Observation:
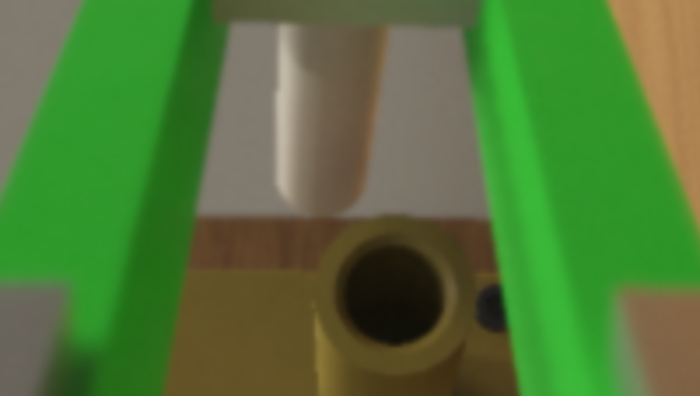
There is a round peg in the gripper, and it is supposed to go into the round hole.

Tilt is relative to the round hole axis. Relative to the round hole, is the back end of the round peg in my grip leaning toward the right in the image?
Yes
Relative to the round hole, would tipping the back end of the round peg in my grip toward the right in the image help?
No
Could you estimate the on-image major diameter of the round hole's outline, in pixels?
104 px
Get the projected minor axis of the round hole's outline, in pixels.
101 px
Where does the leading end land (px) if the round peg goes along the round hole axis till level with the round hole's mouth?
(322, 195)
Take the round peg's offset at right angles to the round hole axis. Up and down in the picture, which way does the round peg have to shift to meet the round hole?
Down
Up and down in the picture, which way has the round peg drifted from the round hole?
Up
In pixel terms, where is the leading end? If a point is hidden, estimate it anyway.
(321, 178)
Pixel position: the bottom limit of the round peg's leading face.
(321, 210)
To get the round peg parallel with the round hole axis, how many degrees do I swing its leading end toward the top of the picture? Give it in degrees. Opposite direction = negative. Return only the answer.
+2
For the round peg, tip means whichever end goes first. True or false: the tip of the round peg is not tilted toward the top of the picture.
True
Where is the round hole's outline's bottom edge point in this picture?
(395, 344)
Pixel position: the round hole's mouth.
(395, 292)
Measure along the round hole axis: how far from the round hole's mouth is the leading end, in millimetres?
Hard to tell from nearly end-on: probably 0 to 10 mm. A look from the side would help.
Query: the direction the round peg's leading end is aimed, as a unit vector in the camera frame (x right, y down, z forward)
[-0.03, 0.41, 0.91]
